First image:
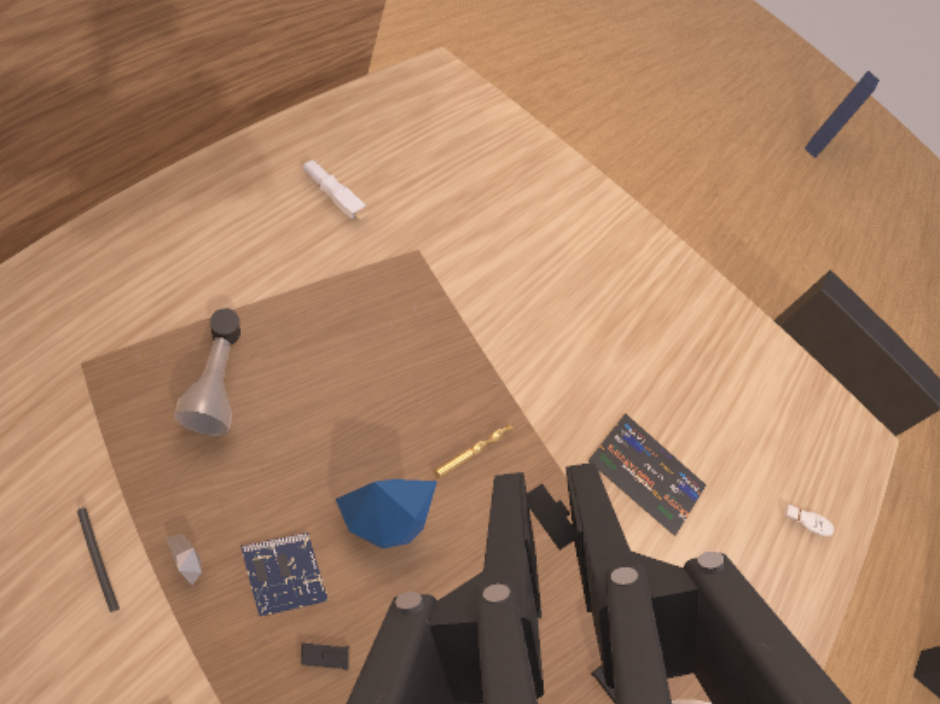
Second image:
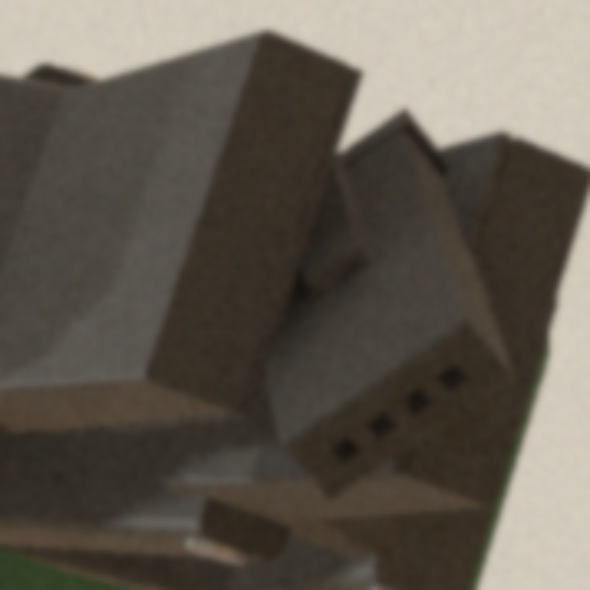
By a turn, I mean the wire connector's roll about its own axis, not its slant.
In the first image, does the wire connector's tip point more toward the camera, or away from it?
Away
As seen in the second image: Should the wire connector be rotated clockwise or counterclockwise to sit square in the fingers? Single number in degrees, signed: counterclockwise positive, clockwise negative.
27
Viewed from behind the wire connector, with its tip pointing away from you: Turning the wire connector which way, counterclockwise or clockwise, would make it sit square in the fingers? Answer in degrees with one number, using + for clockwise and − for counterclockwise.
27
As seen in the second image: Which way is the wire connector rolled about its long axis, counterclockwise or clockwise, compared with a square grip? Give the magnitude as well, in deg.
Clockwise, 27°
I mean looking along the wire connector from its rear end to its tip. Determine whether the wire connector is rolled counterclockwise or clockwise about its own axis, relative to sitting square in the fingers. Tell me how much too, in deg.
Counterclockwise, 27°
